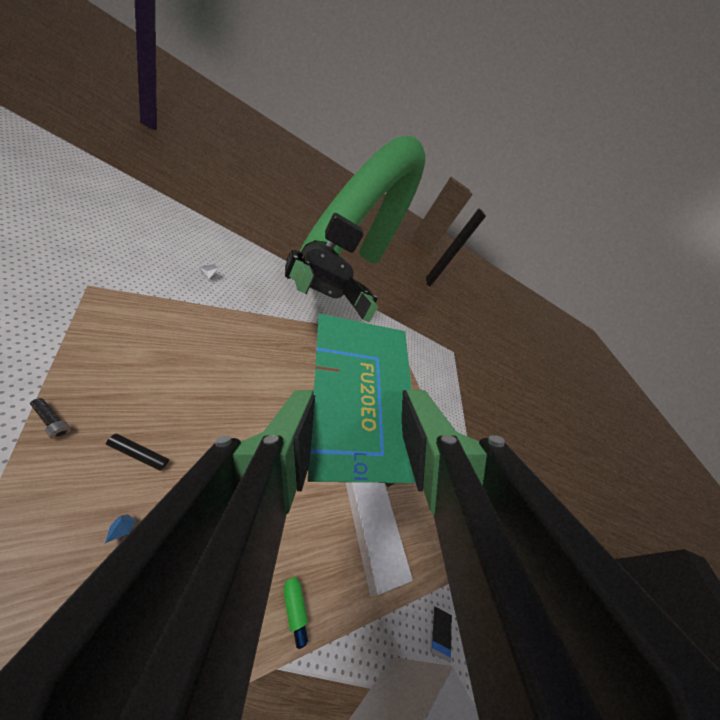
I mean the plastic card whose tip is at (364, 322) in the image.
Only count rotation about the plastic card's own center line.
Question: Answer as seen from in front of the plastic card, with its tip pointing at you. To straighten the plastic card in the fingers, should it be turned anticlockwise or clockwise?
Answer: Clockwise
